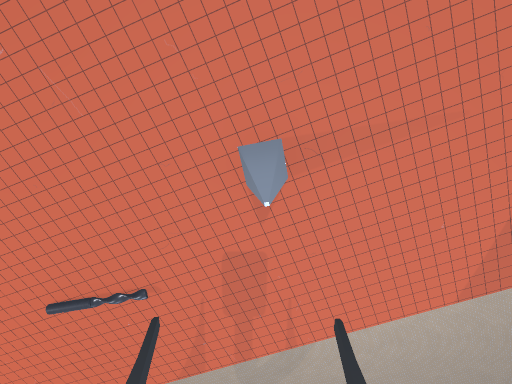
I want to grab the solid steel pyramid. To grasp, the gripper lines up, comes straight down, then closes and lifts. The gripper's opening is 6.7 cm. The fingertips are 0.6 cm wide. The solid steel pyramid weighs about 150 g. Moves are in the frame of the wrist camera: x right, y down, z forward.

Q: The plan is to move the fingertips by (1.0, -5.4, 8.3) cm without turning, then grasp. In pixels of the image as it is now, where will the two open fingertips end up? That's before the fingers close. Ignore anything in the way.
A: (211, 184) and (321, 186)

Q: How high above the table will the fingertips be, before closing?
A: 3.8 cm

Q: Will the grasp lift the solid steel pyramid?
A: Yes.

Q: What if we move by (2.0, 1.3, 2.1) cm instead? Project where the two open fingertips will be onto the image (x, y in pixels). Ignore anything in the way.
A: (217, 335) and (370, 336)

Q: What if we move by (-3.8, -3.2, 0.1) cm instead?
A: (60, 237) and (235, 240)

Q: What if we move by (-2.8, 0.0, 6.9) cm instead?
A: (142, 278) and (260, 280)
